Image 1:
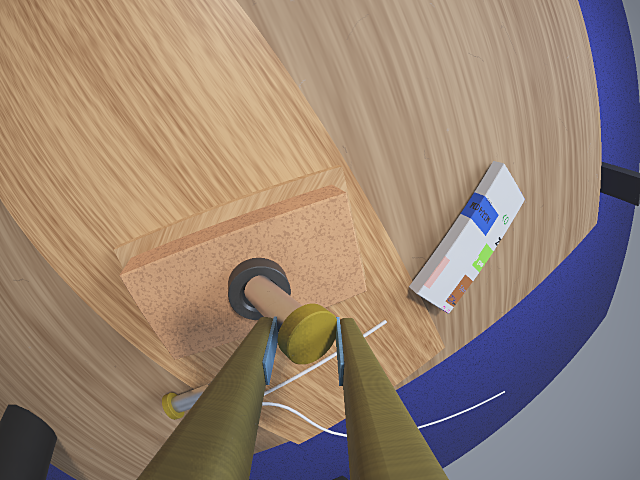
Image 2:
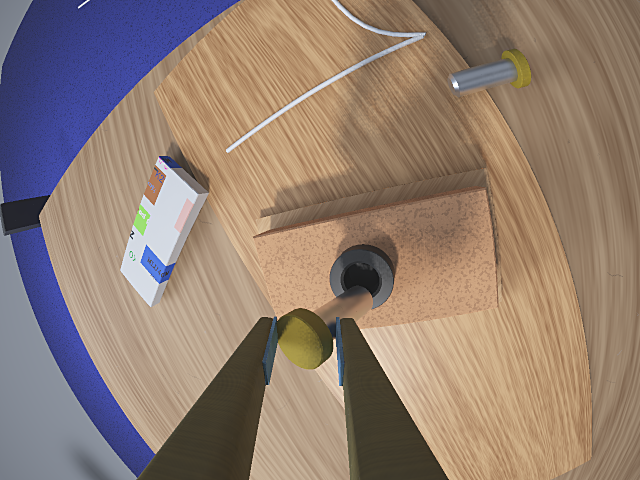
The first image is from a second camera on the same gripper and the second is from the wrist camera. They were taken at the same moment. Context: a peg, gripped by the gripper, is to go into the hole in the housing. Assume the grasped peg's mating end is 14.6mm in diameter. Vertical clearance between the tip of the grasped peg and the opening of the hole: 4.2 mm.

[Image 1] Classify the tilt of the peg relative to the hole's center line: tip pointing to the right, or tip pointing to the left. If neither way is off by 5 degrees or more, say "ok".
left

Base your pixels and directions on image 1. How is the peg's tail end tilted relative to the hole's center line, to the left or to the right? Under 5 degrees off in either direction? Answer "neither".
right

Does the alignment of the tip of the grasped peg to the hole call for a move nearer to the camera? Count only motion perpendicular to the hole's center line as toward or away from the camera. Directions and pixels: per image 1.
no

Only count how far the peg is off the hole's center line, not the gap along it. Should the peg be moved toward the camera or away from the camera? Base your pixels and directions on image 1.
away from the camera
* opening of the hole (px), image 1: (259, 295)
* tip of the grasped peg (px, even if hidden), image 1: (256, 287)
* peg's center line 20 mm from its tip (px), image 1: (276, 306)
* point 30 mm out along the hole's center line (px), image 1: (267, 331)
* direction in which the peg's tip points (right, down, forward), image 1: [-0.60, -0.27, 0.75]
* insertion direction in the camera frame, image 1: [-0.29, -0.36, 0.89]
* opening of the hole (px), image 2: (361, 281)
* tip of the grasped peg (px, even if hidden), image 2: (361, 298)
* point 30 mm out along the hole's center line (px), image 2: (349, 306)
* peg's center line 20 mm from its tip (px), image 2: (339, 314)
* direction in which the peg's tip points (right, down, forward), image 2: [0.60, -0.20, 0.77]
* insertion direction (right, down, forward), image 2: [0.29, -0.21, 0.93]
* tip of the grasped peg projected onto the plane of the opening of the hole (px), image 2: (363, 294)
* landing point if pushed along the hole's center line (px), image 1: (255, 283)
